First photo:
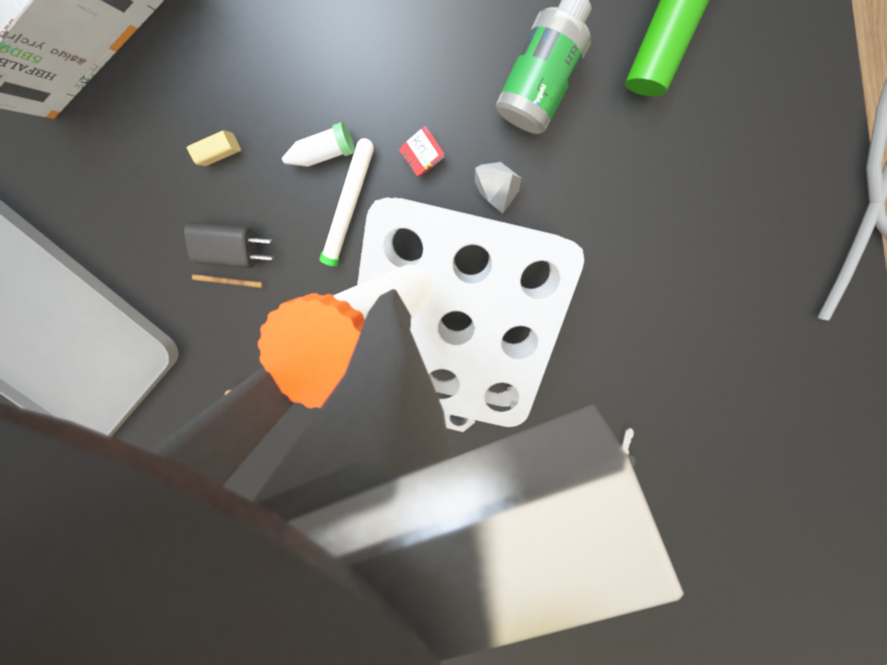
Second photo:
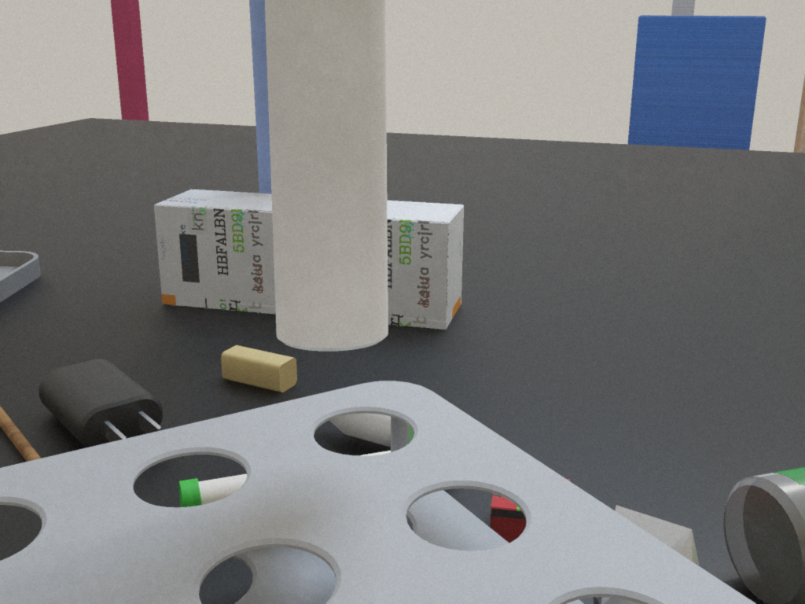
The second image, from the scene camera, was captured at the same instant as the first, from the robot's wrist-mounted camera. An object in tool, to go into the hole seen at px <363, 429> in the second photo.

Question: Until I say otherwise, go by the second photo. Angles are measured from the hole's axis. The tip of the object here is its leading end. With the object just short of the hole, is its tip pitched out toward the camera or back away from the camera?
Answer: Out toward the camera
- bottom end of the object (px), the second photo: (332, 338)
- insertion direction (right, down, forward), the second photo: [0.00, 0.95, 0.32]
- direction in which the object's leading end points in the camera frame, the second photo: [0.00, 0.98, 0.21]
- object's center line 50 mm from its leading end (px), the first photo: (385, 305)
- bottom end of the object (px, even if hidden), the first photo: (412, 286)
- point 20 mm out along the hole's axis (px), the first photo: (397, 253)
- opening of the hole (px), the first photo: (403, 248)
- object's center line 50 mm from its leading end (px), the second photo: (327, 106)
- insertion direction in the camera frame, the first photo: [0.06, -0.36, 0.93]
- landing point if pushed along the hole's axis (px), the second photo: (335, 465)

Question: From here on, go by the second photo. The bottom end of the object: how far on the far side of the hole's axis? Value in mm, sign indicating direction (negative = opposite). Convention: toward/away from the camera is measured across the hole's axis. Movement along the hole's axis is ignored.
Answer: -18.1
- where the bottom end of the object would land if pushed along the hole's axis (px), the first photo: (418, 275)

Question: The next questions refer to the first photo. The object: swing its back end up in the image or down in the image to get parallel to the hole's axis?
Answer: down
